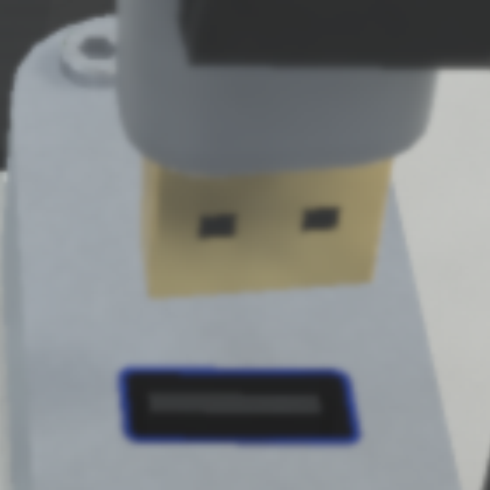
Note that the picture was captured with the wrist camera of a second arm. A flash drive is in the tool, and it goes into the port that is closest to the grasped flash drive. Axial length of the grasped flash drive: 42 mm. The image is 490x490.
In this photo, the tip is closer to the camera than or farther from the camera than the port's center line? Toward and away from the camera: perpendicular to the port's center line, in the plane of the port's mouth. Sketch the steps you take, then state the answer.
Tip at [255, 262], port at [238, 405]
Gap along the axis ≈ 8.9 mm
Pushed straight in, it lands at [234, 375]
Its miss has a component of 29.2 px farther from the camera
Scale that way ≈ 13.03 px/mm
Offset = 29.2 / 13.03 = 2.2 mm
Final answer: Farther

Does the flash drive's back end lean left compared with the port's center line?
Yes

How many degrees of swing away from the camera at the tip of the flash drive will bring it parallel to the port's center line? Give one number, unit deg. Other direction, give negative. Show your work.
If it were straight, the flash drive would be seen about 47° from end-on
It's seen about 41° from end-on
Its back end leans 47 - 41 = 6° closer to the camera, so its tip points farther from the camera
Final answer: -6

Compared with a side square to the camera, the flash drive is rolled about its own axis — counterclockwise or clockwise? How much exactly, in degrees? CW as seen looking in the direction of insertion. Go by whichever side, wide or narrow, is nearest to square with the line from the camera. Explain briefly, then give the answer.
Across its tip, its midline runs from [143, 270] to [366, 254]
Square to the camera, that would run from [143, 251] to [367, 273]
So it's rolled about 13° counterclockwise
Final answer: Counterclockwise, 13°

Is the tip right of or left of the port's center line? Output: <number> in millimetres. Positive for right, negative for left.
-0.6

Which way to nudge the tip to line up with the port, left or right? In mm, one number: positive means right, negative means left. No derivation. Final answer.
0.6

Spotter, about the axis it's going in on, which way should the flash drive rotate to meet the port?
Clockwise

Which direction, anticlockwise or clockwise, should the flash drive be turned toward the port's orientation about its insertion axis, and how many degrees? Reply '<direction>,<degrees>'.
clockwise,3
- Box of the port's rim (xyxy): [123, 371, 355, 440]
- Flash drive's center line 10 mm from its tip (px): [268, 131]
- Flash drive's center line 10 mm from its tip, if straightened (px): [281, 118]
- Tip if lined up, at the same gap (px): [260, 292]
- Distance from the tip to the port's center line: 2.3 mm
